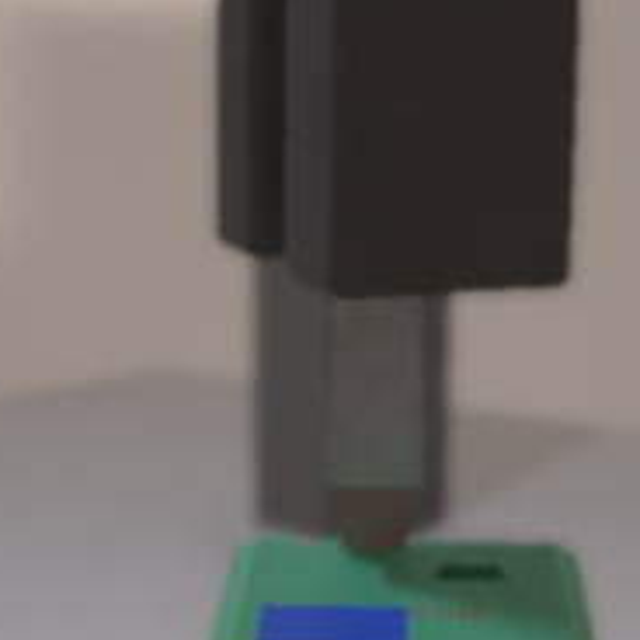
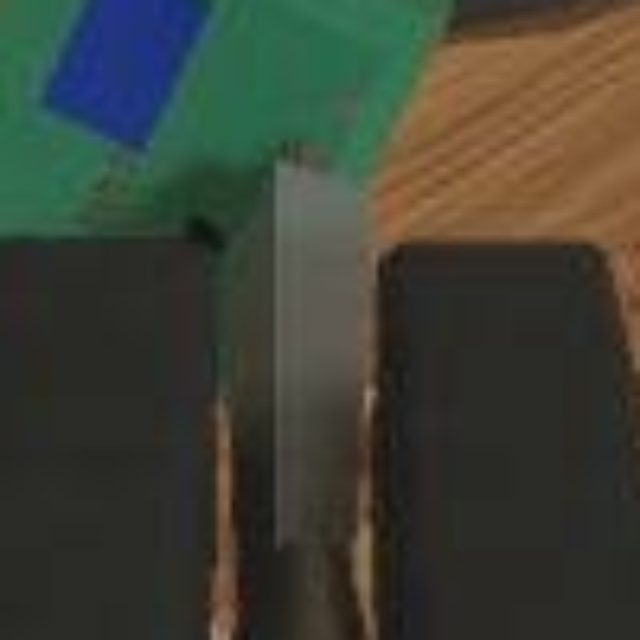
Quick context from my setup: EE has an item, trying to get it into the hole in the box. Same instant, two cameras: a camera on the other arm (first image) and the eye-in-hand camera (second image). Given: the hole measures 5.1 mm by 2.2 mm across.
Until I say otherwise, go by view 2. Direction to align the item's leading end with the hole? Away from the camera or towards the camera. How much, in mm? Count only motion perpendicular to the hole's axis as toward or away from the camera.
6.3 mm away
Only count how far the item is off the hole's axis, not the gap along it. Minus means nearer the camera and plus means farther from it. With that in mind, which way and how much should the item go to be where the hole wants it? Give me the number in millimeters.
+6.3 mm
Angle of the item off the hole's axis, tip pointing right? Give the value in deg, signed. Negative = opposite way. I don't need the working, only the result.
-8.1
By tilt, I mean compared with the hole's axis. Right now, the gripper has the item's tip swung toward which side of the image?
Left
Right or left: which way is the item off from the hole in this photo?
It's off to the right.
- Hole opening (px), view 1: (469,571)
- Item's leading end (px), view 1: (373,544)
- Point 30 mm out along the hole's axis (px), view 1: (485,133)
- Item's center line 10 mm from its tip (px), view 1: (375,407)
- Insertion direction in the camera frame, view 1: [-0.01, 0.91, 0.41]
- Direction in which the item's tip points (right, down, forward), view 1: [-0.02, 0.96, 0.27]
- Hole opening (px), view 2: (191,260)
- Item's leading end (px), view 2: (298,184)
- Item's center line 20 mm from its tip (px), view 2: (296,394)
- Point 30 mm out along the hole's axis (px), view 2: (64,567)
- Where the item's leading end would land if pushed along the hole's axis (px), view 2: (299,181)
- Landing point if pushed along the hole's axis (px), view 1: (372,548)
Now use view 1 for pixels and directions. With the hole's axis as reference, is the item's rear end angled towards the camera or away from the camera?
Away
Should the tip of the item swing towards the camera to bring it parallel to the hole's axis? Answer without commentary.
No
